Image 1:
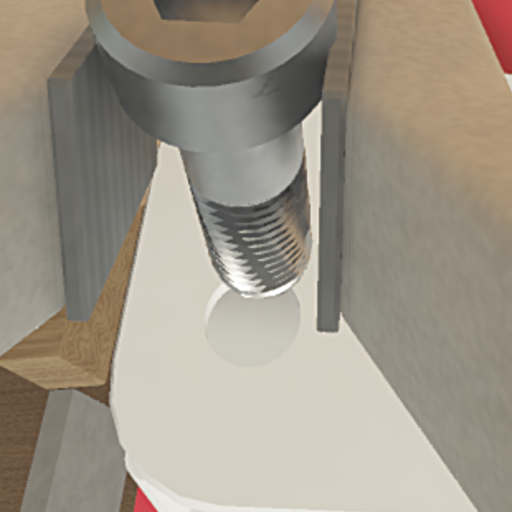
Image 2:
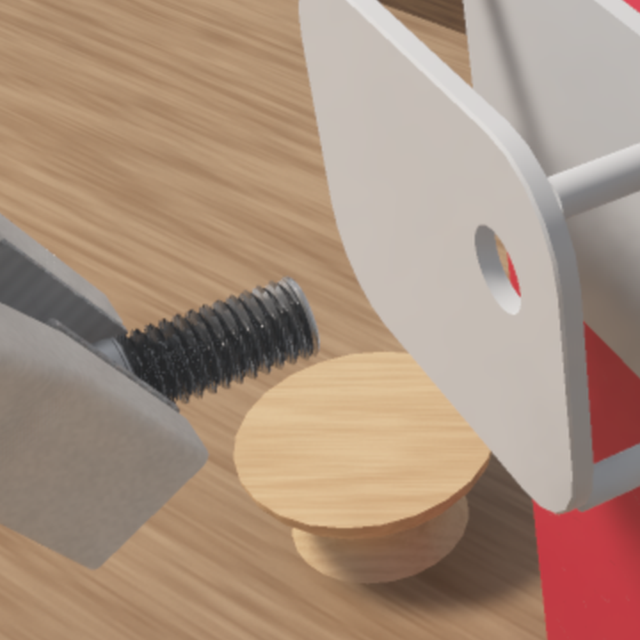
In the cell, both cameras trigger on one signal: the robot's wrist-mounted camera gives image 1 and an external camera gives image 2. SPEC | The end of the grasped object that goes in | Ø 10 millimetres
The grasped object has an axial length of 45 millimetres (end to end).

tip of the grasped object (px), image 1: (262, 249)
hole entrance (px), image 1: (252, 317)
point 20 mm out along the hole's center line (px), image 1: (237, 246)
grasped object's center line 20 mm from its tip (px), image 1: (244, 155)
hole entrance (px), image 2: (497, 269)
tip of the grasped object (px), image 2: (302, 315)
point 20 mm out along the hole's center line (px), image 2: (343, 329)
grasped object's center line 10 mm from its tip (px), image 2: (220, 345)
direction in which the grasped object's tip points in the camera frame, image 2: [0.85, -0.35, 0.40]
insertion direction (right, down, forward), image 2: [0.85, -0.37, 0.38]
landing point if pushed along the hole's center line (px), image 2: (484, 246)
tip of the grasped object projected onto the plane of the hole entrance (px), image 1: (276, 333)
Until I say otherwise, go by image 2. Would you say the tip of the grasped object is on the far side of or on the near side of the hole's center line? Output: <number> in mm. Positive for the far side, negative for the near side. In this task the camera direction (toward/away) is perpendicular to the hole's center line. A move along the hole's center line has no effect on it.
1
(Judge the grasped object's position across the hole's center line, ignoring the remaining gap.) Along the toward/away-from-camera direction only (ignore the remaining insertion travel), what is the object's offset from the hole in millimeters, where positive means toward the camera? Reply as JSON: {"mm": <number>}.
{"mm": -1}
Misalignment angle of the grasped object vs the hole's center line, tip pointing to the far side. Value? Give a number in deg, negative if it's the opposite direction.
1
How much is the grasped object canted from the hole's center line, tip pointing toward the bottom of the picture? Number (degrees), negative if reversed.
1
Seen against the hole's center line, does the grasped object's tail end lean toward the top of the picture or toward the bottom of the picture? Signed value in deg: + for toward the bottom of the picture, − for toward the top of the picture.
-1
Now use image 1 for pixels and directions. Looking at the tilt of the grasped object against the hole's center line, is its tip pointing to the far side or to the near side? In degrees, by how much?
far side, 1°
